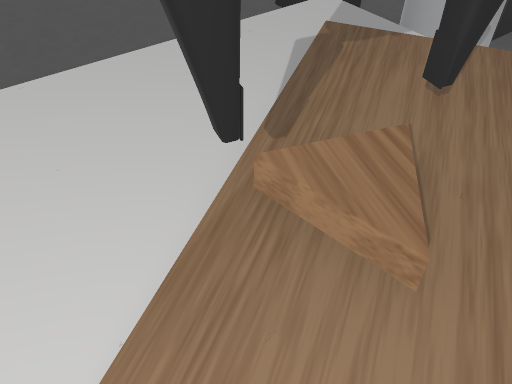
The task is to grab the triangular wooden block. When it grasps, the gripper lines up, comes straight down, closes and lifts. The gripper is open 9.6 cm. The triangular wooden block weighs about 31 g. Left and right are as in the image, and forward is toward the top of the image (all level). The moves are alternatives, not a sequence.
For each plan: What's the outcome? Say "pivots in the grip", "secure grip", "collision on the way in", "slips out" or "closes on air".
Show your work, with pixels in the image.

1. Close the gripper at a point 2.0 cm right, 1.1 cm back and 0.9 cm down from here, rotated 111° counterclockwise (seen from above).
Open fingertips: [301, 96] and [503, 196]
Their height above the table: 2.7 cm
Way in: clear.
Between the pads: nothing. They close 0.8 cm short of it.
Answer: closes on air

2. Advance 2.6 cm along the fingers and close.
Open fingertips: [237, 182] and [415, 130]
Their height above the table: 1.0 cm
Way in: clear.
The fingers overlap it by 0.9 cm from their tips.
Width at the pads: 7.5 cm
Once gripped, the pads press on it head-on.
Weight: about 31 g
Center of mass: [357, 188], 2.3 cm horizontally from the middle of where it's gripped
The pads can hold that.
Answer: secure grip

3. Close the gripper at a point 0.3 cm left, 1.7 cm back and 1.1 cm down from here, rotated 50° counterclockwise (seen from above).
Open fingertips: [316, 236] and [350, 93]
Their height above the table: 2.5 cm
Way in: clear.
Between the pads: nothing. They close 0.6 cm short of it.
Answer: closes on air
